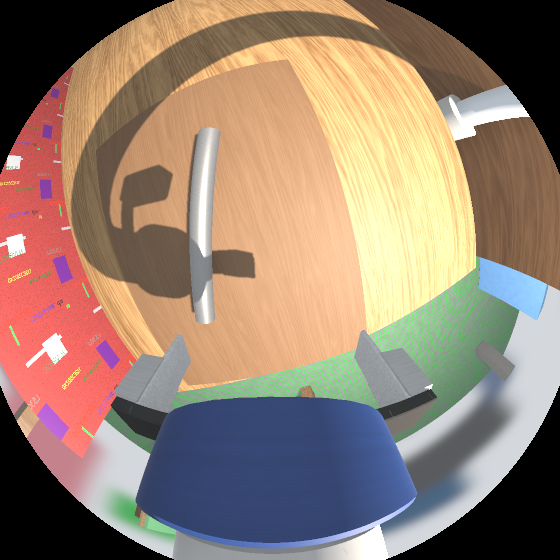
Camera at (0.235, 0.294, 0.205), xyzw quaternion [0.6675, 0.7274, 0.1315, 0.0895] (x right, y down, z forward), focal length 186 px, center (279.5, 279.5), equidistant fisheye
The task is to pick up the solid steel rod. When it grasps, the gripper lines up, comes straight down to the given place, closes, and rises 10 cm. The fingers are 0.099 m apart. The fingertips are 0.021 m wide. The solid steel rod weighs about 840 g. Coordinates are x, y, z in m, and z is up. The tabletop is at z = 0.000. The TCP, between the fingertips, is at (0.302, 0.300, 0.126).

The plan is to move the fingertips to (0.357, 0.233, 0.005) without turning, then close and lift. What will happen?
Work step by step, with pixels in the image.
Open fingertips: (181, 317) and (254, 318)
Their height above the table: 0.005 m
Way in: clear.
The fingers overlap it by 0.020 m from their tips.
Width at the pads: 0.024 m
Once gripped, the pads press on it head-on.
Weight: about 840 g
Center of mass: (200, 227), 0.108 m horizontally from the middle of where it's gripped
That's more twist than the pads can resist.
Answer: It swings in the fingers, since they grip too far from its center of mass.

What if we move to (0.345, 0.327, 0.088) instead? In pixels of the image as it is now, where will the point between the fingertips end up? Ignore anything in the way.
(300, 362)

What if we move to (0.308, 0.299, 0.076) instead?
(269, 316)

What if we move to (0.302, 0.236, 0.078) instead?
(192, 304)

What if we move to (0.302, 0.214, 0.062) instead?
(177, 294)
